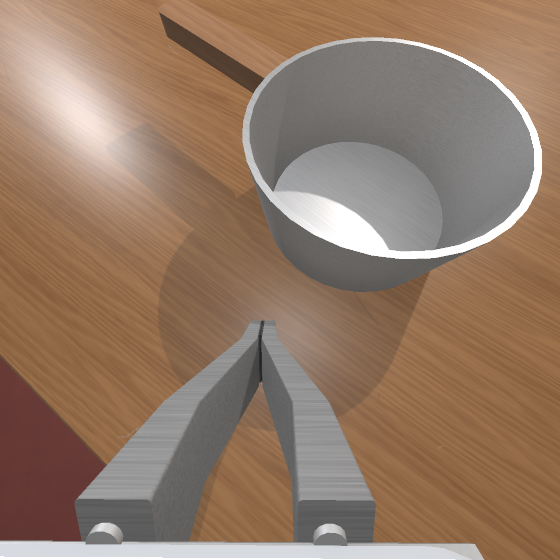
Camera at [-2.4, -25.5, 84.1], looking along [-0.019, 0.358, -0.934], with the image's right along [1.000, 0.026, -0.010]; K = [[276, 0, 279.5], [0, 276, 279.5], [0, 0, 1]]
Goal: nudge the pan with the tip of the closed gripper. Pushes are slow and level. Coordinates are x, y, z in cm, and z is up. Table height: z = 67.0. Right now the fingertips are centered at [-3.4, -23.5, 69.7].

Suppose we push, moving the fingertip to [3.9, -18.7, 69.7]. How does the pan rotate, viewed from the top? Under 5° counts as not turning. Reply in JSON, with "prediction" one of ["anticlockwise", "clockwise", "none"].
{"prediction": "anticlockwise"}

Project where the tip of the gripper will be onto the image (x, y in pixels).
[395, 261]

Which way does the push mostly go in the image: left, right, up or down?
right
